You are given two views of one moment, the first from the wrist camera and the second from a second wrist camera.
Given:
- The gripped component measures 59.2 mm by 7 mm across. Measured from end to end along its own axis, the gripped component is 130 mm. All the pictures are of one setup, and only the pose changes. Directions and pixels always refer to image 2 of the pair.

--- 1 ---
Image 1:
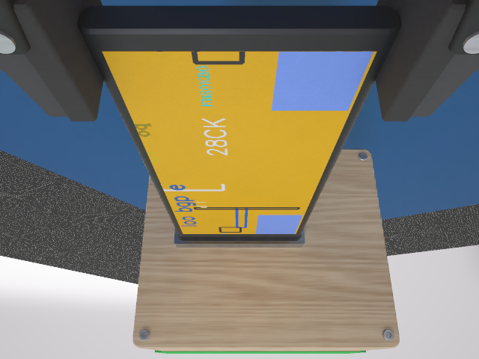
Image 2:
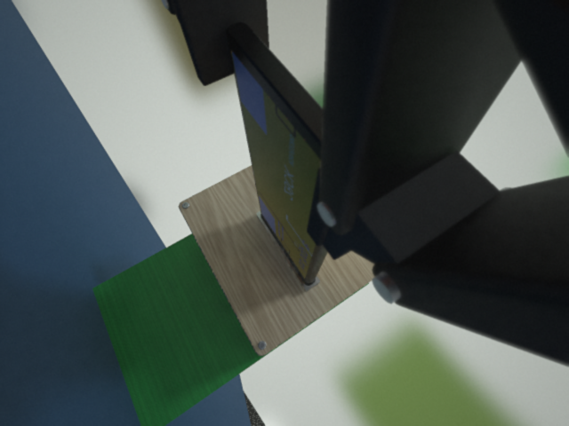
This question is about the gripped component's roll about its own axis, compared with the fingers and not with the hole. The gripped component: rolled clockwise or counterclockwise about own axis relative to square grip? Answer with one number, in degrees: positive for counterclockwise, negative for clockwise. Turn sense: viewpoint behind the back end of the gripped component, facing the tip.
0
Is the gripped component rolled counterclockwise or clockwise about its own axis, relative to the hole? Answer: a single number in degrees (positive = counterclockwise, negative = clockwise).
0
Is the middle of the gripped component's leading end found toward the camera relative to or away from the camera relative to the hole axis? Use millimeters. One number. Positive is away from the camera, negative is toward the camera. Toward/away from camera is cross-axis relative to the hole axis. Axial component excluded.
0.0
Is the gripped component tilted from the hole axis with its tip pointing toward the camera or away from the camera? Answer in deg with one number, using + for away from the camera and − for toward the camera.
0
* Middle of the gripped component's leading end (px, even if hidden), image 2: x=286, y=243

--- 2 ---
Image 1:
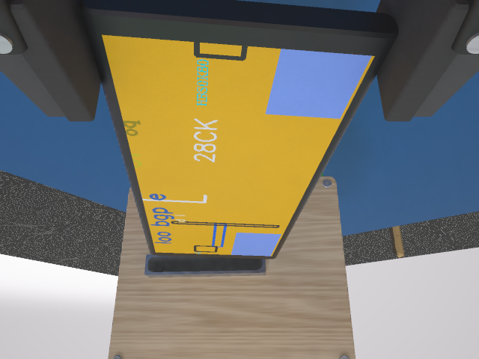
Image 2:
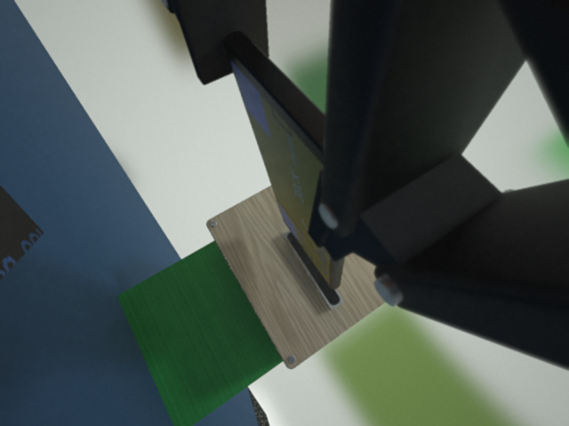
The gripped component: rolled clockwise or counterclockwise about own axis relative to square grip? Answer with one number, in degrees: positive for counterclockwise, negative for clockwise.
0
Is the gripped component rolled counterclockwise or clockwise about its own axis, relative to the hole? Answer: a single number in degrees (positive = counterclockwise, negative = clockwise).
0
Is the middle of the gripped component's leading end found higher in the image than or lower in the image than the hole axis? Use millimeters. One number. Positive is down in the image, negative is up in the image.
-7.4
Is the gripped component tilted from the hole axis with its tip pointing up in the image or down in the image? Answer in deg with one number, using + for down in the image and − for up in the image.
7
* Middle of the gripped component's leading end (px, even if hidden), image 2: x=309, y=249

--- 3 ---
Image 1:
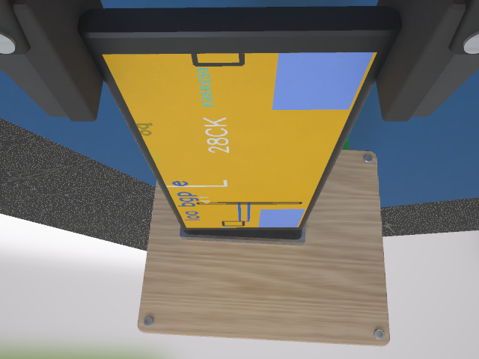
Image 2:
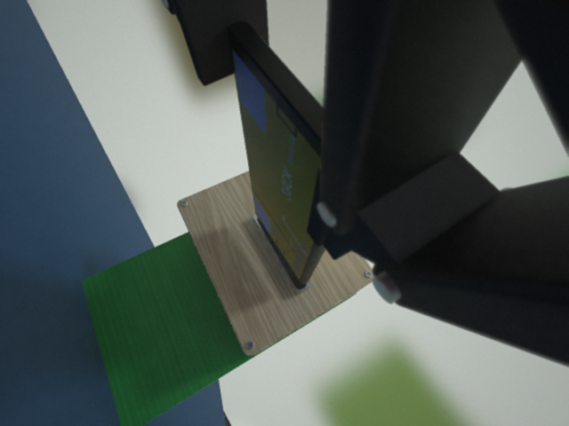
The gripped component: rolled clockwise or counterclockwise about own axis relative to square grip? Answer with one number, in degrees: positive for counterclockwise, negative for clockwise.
0
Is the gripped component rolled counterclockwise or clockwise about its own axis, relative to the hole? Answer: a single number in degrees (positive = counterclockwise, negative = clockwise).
3
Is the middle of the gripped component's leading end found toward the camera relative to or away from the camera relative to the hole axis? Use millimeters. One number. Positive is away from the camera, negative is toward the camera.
-0.2
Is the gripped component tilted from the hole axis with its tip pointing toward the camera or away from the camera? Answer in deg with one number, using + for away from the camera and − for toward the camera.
2
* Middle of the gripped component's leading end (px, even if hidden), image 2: x=281, y=244

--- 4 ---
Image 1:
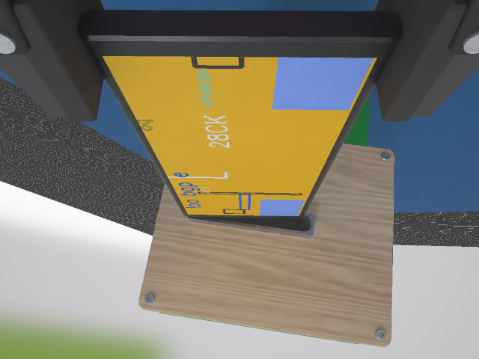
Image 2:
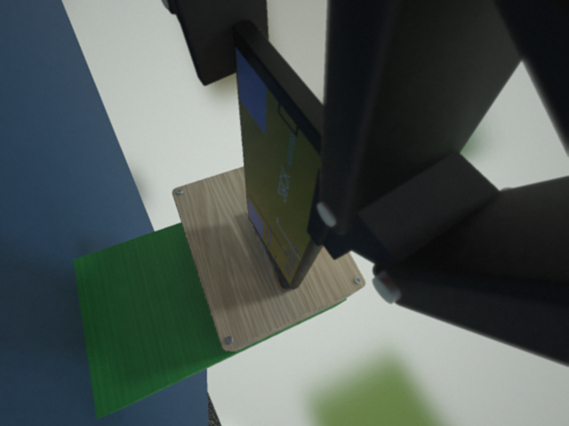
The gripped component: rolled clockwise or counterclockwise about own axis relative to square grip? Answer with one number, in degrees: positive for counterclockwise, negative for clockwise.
-1
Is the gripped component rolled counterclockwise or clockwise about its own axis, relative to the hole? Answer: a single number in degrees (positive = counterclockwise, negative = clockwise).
7
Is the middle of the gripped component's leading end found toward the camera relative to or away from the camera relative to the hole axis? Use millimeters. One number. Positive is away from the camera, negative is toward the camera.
-3.6
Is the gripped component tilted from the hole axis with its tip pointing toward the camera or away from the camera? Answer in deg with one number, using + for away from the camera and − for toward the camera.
0
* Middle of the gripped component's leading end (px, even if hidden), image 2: x=272, y=248

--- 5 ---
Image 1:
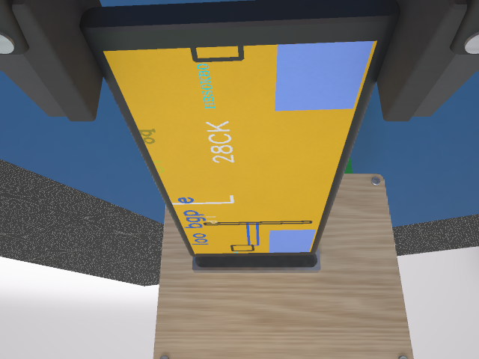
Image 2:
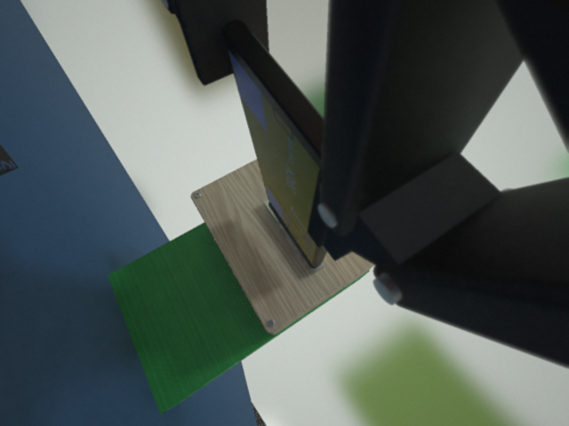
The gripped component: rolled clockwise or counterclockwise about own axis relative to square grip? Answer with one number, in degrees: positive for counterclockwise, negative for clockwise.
0
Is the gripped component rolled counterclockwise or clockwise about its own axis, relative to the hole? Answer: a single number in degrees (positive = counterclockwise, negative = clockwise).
0
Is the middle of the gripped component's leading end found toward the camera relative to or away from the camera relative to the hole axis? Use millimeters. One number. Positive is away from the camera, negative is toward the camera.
-2.7
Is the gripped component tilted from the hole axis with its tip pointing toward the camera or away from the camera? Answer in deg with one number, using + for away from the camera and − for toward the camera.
5
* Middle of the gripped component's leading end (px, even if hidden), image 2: x=293, y=228

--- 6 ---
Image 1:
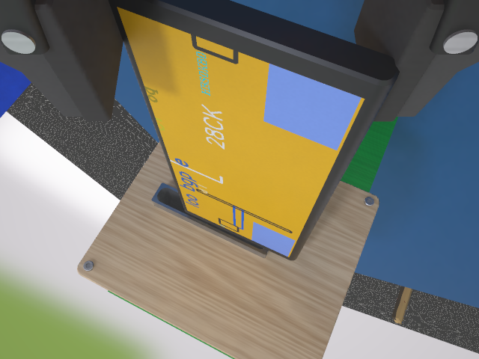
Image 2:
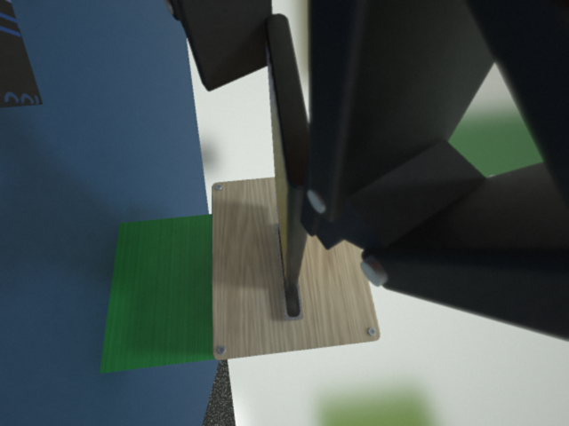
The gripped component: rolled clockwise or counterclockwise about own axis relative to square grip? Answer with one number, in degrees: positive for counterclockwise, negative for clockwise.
-26
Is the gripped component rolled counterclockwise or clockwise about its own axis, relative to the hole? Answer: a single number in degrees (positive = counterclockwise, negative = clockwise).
1
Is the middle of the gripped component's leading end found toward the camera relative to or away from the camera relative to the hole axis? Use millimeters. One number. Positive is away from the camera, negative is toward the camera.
15.6
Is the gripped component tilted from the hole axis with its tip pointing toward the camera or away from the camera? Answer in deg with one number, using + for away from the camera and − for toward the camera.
0
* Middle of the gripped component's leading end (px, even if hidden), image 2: x=286, y=243
